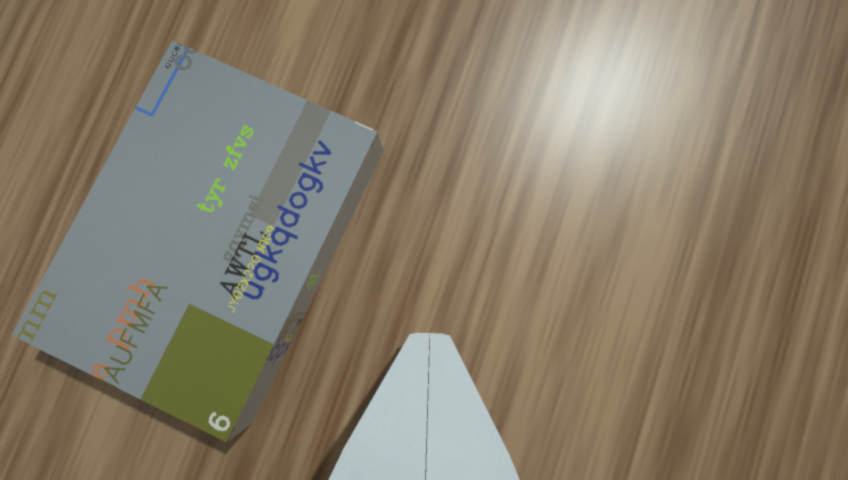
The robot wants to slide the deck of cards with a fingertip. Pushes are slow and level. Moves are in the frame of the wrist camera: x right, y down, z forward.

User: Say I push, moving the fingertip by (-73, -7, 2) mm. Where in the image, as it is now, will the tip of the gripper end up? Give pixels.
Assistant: (152, 308)

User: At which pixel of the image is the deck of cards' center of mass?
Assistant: (213, 235)

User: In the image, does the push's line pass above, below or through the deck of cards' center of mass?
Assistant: Below it

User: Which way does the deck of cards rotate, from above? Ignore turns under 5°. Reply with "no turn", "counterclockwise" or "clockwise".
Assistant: clockwise

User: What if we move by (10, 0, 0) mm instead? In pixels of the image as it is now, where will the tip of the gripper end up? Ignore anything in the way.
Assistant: (467, 337)
